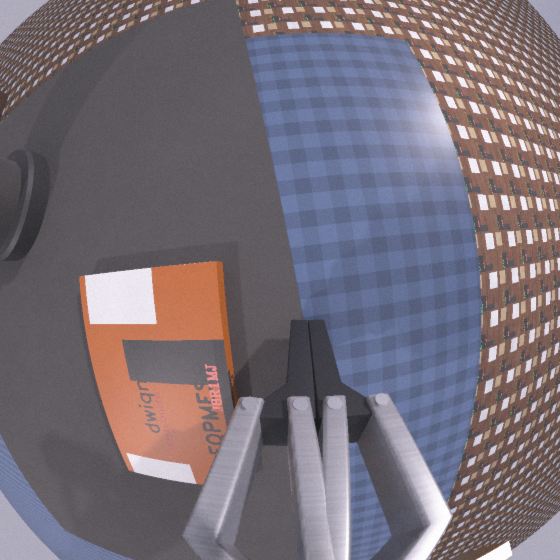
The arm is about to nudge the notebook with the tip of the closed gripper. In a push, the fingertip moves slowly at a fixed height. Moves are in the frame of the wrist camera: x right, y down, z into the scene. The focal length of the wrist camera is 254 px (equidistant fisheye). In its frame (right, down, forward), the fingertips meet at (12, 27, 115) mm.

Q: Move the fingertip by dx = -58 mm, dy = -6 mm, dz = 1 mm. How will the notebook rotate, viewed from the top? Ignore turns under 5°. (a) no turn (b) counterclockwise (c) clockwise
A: b

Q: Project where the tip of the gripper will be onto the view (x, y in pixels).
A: (185, 322)

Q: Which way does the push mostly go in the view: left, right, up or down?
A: left

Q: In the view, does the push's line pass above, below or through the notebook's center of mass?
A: Above it

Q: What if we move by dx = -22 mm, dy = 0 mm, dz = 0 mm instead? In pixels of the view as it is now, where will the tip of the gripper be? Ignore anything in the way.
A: (258, 337)
